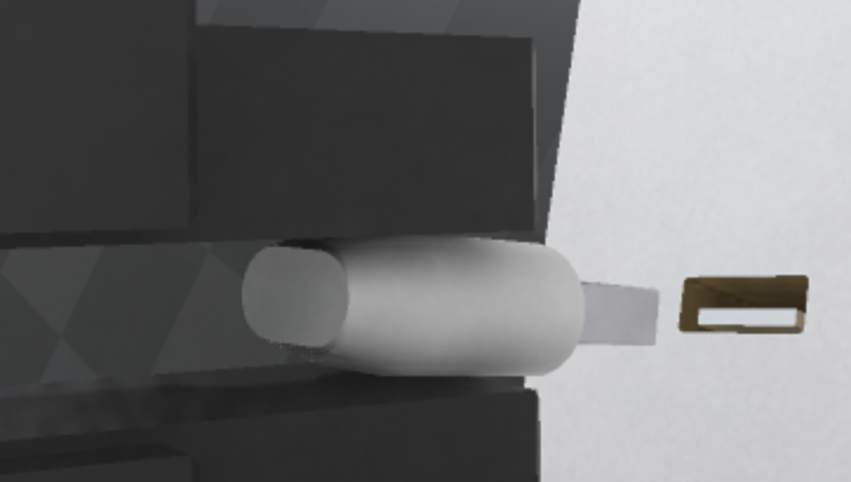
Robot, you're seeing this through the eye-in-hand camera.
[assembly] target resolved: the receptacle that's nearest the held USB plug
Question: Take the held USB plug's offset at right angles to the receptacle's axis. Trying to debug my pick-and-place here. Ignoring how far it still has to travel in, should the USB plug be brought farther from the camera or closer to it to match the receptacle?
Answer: Closer
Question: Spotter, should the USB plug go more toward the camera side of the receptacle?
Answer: Yes
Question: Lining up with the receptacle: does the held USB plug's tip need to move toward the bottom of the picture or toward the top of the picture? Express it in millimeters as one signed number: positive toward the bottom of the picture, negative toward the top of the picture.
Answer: -5
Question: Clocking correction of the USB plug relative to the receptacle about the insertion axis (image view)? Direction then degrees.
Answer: CCW 5 deg
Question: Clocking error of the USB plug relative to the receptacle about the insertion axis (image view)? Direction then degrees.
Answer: CW 5 deg
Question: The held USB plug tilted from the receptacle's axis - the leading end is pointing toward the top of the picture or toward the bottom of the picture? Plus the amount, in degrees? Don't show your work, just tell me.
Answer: 10° up
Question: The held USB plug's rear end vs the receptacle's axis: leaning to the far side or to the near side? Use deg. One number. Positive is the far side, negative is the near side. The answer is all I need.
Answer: -6
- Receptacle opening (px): [741, 304]
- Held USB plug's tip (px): [597, 310]
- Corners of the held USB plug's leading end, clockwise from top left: [542, 276], [661, 289], [657, 346], [538, 330]
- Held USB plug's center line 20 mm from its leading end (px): [431, 302]
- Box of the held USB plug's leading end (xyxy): [538, 276, 661, 346]
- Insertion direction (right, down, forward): [0.72, 0.29, 0.63]
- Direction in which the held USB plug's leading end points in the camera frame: [0.71, 0.10, 0.70]
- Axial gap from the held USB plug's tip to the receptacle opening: 12 mm
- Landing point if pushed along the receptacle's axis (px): [684, 342]
